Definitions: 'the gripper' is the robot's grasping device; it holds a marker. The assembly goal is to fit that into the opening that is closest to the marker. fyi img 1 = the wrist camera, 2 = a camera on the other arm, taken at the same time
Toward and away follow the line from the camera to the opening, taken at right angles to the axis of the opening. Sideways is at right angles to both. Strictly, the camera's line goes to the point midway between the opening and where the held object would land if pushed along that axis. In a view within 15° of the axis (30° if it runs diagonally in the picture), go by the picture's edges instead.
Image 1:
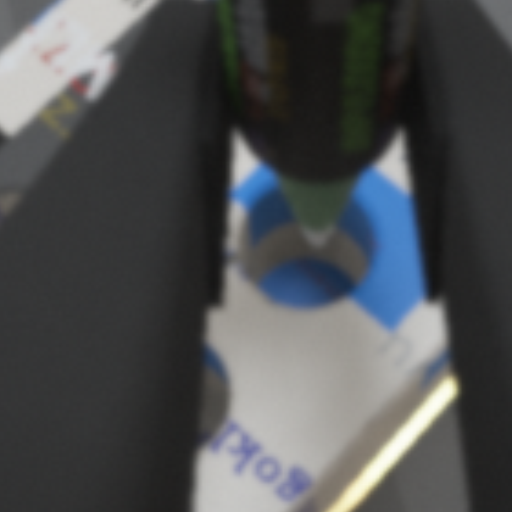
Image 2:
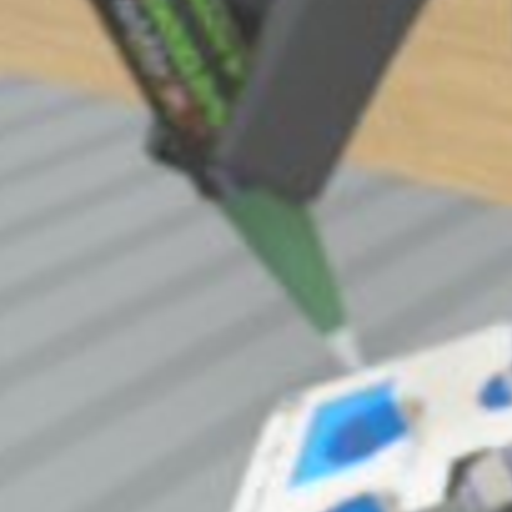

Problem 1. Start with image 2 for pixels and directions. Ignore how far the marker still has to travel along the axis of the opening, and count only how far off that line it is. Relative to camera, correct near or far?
Near
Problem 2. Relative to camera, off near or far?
Far
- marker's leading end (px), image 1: [317, 241]
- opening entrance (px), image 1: [306, 240]
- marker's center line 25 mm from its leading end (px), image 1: [318, 166]
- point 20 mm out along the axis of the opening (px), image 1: [305, 186]
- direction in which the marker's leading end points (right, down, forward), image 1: [0.02, 0.40, 0.91]
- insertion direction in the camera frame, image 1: [0.02, 0.40, 0.91]
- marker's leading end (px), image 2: [360, 375]
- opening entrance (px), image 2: [372, 427]
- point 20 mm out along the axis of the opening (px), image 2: [321, 334]
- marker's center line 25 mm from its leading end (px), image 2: [294, 256]
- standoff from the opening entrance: 9 mm
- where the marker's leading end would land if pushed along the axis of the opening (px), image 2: [382, 415]
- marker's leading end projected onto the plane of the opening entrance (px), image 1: [317, 262]
